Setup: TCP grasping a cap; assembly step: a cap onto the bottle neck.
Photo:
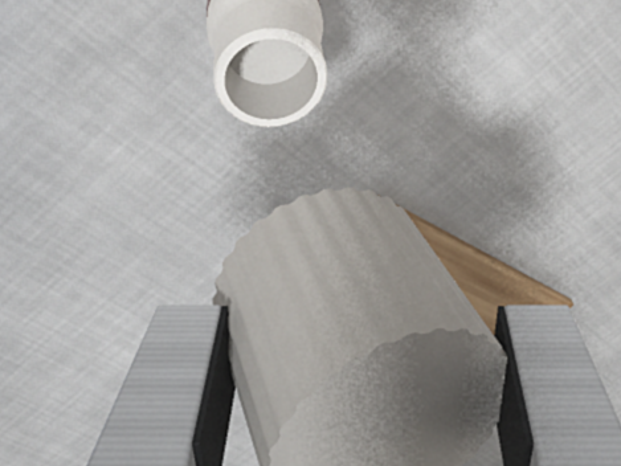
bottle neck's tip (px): (271, 80)
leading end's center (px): (319, 277)
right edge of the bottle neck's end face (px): (327, 72)
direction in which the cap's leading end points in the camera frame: [-0.38, -0.44, 0.82]
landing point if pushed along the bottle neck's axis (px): (289, 84)
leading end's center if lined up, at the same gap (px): (293, 273)
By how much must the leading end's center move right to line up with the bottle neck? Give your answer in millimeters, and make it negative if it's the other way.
-2.8
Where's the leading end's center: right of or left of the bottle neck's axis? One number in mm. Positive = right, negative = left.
2.8
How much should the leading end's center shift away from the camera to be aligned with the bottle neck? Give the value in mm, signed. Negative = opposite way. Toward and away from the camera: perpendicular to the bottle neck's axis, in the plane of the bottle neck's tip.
-1.2
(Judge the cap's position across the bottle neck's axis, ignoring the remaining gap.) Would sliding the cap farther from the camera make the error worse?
Yes
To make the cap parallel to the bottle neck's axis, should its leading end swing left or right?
right
